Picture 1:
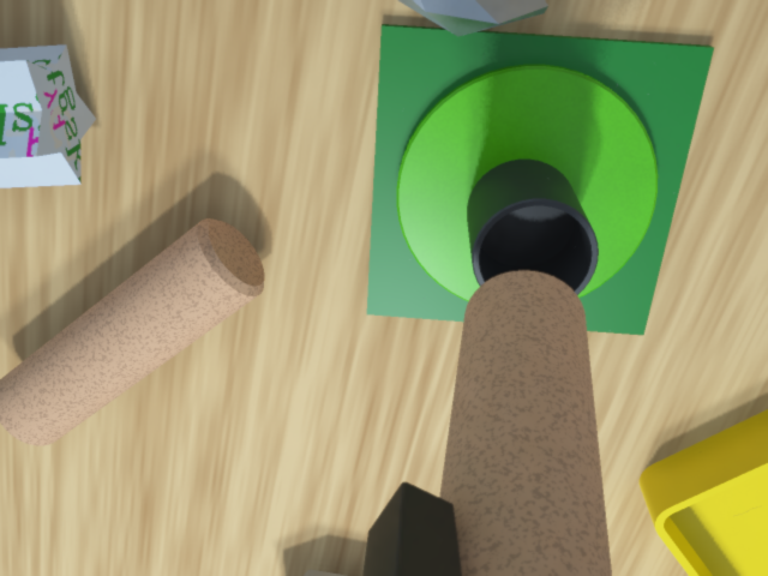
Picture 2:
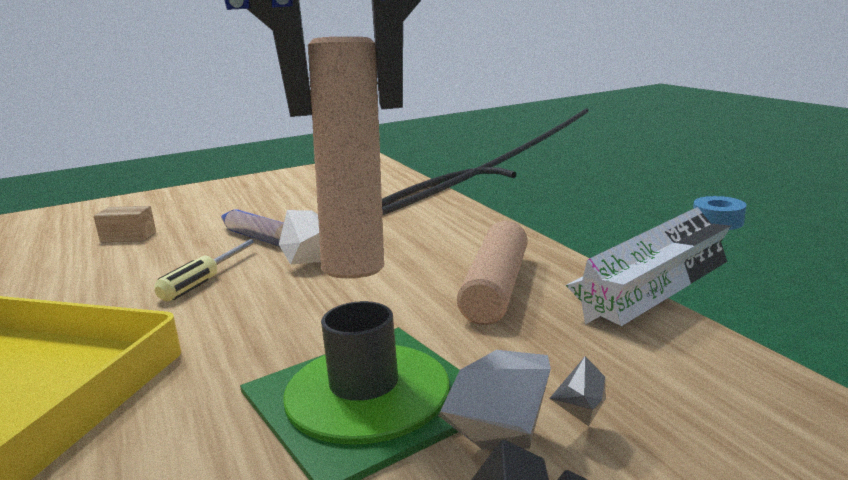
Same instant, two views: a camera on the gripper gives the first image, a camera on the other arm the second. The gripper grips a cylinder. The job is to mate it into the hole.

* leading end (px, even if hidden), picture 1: (524,316)
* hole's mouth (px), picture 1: (535,258)
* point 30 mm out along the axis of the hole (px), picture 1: (554,324)
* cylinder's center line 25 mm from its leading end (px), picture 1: (522,393)
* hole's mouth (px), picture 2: (357,316)
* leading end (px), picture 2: (353,271)
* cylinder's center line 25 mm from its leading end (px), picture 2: (350,208)
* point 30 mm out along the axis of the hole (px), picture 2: (349,245)
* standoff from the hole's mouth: 16.4 mm
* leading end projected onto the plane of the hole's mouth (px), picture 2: (357,308)
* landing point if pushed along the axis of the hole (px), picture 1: (516,281)
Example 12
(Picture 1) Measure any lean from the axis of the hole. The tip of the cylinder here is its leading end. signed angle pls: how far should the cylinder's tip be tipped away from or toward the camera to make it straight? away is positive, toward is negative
+3°
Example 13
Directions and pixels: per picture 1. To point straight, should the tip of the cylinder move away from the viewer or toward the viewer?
away
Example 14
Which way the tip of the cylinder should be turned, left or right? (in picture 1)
It should be turned to the left.
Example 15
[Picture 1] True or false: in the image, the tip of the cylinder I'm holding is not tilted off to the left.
True
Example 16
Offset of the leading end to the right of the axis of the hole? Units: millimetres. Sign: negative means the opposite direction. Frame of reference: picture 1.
-5.3
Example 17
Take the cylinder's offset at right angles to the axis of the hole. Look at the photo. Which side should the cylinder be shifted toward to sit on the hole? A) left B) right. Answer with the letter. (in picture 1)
B
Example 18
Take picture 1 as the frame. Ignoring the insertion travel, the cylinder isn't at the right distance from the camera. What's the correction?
Bring it closer to the camera.
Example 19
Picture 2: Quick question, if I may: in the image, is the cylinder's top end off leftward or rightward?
It is off 3° rightward.
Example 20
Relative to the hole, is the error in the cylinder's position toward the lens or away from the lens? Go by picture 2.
Away from the lens
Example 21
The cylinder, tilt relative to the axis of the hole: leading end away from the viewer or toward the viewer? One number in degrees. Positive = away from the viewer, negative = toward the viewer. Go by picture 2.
-8
